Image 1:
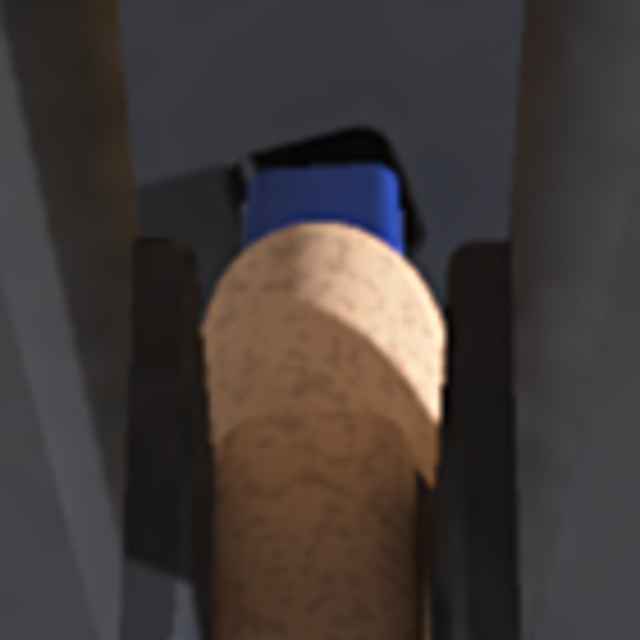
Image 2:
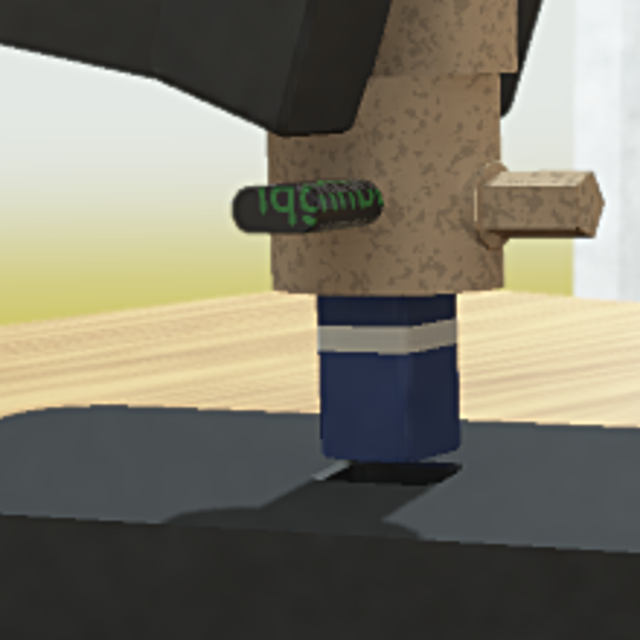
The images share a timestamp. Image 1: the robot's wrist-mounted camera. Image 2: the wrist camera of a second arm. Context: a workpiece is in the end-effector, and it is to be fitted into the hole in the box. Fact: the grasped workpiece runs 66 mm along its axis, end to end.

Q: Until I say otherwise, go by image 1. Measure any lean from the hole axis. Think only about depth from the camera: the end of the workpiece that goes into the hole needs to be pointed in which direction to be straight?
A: Toward the camera

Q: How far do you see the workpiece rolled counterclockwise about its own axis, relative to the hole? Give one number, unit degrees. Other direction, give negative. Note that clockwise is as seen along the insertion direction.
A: -14

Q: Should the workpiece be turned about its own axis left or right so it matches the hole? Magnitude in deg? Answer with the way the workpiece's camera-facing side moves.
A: Left, 14 degrees

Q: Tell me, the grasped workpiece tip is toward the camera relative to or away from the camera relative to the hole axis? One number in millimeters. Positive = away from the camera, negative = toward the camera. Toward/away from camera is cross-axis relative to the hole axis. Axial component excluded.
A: 0.1
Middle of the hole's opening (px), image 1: (324, 208)
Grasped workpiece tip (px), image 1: (325, 226)
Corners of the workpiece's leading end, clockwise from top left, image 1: (244, 168), (395, 160), (403, 281), (257, 289)
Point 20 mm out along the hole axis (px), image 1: (321, 479)
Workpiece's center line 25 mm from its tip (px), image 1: (325, 563)
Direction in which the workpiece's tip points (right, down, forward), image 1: [-0.01, -0.71, 0.70]
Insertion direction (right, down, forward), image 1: [0.00, -0.73, 0.68]
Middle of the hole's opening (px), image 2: (389, 471)
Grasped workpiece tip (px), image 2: (391, 453)
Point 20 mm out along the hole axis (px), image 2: (388, 177)
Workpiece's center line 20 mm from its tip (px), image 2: (382, 158)
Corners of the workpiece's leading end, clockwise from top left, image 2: (314, 458), (373, 442), (467, 448), (410, 464)
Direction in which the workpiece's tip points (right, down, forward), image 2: [0.04, 0.99, 0.13]
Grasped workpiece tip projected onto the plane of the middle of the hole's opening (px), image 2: (391, 471)
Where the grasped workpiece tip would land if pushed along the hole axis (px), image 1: (325, 210)
